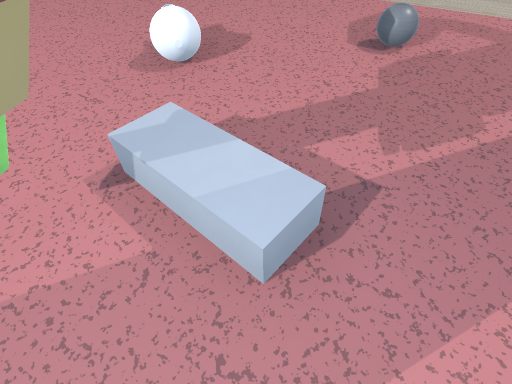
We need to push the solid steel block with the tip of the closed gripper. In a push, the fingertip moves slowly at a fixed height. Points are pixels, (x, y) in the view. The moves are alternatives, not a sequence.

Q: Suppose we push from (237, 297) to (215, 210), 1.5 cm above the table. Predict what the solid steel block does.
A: It slides, and turns counterclockwise by about 20° (seen from above).

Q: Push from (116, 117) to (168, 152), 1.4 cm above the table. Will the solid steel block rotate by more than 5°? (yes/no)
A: no

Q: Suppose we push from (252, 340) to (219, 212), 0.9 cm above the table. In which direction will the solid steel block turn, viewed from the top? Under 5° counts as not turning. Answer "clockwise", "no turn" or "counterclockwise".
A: counterclockwise

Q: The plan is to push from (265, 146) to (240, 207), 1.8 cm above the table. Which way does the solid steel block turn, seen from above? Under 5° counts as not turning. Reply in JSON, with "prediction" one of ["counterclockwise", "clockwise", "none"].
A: {"prediction": "clockwise"}

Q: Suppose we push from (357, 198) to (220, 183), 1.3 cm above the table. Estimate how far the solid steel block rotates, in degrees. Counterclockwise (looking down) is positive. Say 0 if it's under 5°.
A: -24

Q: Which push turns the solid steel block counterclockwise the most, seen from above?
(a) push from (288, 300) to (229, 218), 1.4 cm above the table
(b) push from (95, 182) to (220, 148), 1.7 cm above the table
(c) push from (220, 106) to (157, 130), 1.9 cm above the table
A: (c)

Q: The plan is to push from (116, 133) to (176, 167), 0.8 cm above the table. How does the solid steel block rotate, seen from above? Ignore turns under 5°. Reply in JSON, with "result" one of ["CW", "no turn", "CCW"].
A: {"result": "no turn"}
